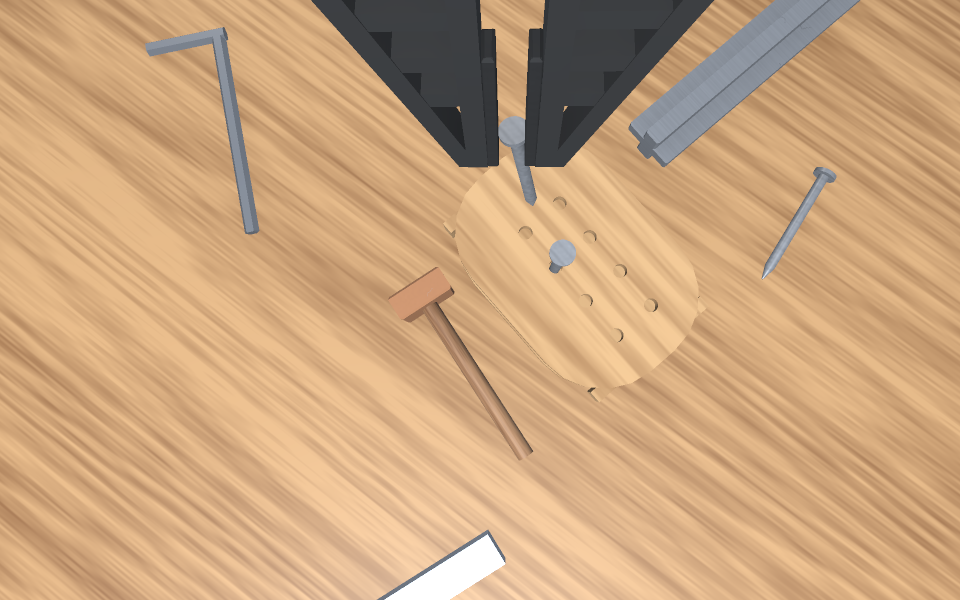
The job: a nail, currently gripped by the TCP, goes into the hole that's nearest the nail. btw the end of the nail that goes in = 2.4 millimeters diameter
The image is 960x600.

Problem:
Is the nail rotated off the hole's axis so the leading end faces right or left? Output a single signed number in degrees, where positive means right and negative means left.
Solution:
8
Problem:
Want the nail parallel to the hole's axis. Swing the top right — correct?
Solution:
Yes
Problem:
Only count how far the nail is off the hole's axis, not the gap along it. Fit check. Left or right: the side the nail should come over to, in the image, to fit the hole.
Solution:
Left
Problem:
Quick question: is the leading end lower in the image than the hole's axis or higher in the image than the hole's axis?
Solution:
Higher
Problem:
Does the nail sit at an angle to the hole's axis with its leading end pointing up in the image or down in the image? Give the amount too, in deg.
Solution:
12 deg down
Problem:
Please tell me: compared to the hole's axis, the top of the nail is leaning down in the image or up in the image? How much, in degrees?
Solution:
12 deg up
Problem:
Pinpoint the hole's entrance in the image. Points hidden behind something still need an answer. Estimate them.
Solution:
(525, 232)
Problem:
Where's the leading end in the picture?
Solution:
(532, 205)
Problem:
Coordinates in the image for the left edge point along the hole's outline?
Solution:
(518, 232)
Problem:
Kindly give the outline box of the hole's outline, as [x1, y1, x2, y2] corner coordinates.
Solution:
[518, 225, 532, 239]
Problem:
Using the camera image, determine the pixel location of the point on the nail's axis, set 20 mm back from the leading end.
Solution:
(521, 160)
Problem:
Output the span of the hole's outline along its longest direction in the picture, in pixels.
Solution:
14
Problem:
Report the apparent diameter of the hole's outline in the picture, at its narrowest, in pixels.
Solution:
13
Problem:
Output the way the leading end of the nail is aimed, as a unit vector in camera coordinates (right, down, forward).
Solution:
[0.17, 0.29, 0.94]
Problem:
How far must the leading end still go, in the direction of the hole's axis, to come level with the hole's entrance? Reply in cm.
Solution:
Unclear when looking along the axis: roughly 0.70 to 2.50 cm. A look from the side would help.
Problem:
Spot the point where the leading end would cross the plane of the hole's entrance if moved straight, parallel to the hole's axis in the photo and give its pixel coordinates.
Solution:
(529, 221)
